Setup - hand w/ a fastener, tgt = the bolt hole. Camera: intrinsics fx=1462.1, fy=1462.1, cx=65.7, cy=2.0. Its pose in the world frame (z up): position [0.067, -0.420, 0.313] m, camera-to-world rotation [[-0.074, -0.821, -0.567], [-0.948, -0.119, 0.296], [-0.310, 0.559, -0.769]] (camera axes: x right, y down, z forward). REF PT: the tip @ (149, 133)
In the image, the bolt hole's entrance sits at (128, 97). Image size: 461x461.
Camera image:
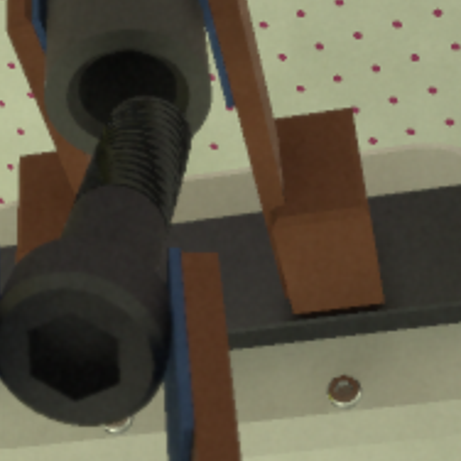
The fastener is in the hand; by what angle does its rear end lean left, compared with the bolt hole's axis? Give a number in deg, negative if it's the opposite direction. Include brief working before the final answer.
Tip at (149, 133)
30 mm back along its center line: (100, 278)
If it were straight, that would be at (160, 339)
The difference has a component of 56.5 px left
At about 10.77 px/mm, that's 56.5 / 10.77 = 5.2 mm
Its rear end leans asin(5.2 / 30) = 10° that way, so its tip points right
So: 10
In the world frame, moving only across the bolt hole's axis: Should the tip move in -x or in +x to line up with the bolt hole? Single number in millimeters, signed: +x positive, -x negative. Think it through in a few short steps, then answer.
Move right ≈ -2.2 mm, along [-0.01, -0.95, -0.30]
Move away from the camera ≈ -3.8 mm, along [-1.00, 0.01, 0.00]
x: -2.2 × -0.01 + -3.8 × -1.0 = 3.8 mm
So: 3.8
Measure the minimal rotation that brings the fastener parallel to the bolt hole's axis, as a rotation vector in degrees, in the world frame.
[10, -13, -4]
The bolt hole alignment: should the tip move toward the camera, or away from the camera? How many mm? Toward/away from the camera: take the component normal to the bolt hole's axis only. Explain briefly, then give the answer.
Tip at (149, 133), bolt hole at (128, 97)
Gap along the axis ≈ 1.7 mm
Pushed straight in, it lands at (148, 123)
Its miss has a component of 26.8 px away from the camera
Scale that way ≈ 7.03 px/mm
Offset = 26.8 / 7.03 = 3.8 mm
So: 3.8 mm toward
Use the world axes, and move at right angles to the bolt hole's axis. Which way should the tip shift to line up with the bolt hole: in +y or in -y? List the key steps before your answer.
Move right ≈ -2.2 mm, along [-0.01, -0.95, -0.30]
Move away from the camera ≈ -3.8 mm, along [-1.00, 0.01, 0.00]
y: -2.2 × -0.95 + -3.8 × 0.01 = 2.1 mm
So: +y
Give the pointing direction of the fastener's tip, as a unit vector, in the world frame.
[-0.23, 0.12, -0.96]
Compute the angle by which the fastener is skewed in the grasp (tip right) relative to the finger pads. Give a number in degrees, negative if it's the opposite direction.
11
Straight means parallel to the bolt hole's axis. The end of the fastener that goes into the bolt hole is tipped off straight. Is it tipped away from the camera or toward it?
away
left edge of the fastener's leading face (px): (106, 132)
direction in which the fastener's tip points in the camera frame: [0.20, -0.36, 0.91]
